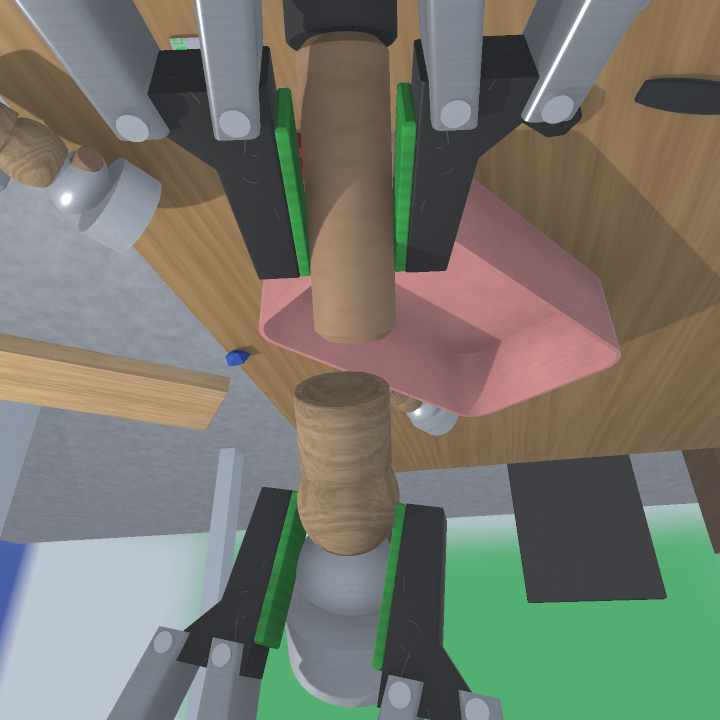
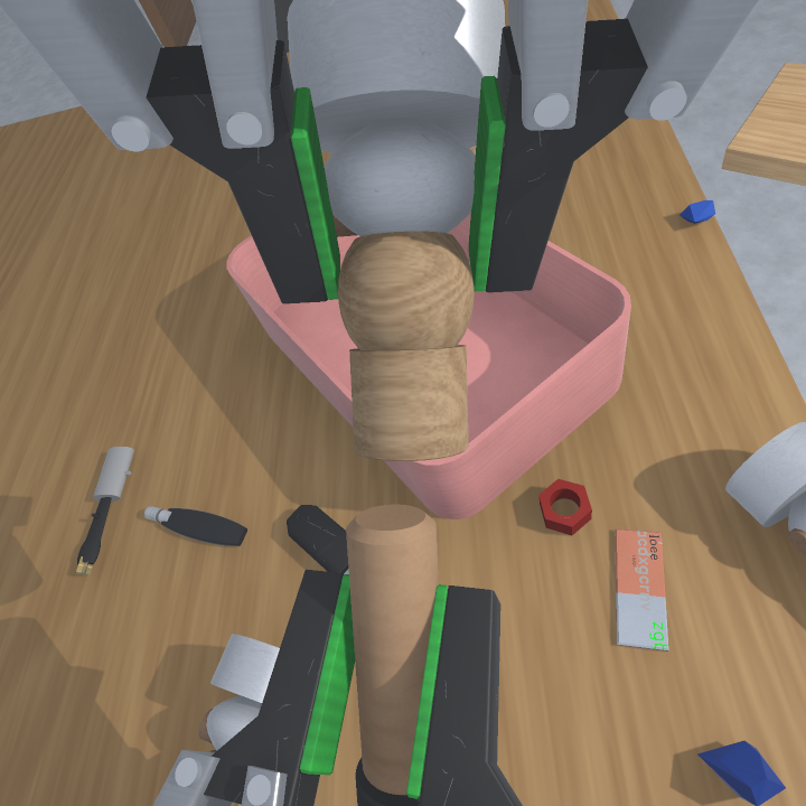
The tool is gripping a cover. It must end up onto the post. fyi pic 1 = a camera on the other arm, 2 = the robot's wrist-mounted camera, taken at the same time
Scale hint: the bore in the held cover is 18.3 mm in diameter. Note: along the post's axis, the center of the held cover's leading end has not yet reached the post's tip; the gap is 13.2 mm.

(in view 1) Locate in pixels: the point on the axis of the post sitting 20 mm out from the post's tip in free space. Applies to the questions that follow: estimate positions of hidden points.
x=359, y=419
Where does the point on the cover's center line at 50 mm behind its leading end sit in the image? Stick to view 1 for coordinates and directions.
x=352, y=562
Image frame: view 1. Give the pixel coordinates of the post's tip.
x=355, y=335
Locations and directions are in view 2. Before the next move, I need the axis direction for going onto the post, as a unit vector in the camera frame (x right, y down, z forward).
[0.05, 0.98, 0.18]
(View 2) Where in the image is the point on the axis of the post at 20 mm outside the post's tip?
x=385, y=418
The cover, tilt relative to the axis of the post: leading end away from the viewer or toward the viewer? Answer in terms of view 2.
toward
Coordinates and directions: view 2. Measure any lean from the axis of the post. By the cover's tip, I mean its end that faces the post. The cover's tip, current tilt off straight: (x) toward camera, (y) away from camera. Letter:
x
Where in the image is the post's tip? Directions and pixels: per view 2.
x=390, y=516
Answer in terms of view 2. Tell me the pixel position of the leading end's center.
x=411, y=448
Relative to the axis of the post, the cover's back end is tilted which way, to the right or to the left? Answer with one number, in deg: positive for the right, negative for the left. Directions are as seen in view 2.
+1
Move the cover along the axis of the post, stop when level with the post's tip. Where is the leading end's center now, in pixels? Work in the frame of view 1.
x=338, y=332
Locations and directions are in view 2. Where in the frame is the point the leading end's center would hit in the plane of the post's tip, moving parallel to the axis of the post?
x=414, y=511
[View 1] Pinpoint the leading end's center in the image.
x=341, y=387
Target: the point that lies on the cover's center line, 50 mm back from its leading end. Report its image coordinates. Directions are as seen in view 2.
x=402, y=185
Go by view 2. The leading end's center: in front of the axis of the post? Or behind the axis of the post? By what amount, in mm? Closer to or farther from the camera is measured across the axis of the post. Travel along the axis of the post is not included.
behind, 2 mm
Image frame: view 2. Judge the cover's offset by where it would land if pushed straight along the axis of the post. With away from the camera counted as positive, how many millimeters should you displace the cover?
-2 mm
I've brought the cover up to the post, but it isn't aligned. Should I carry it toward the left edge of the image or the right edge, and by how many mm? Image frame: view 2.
The left edge, 5 mm
